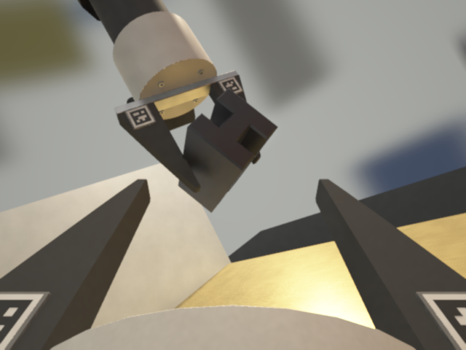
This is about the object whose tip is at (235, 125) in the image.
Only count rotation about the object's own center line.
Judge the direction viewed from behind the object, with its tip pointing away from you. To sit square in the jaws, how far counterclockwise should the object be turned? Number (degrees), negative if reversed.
22
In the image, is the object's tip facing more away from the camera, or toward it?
Toward
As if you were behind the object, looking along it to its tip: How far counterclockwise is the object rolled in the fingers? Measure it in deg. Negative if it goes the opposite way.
-22
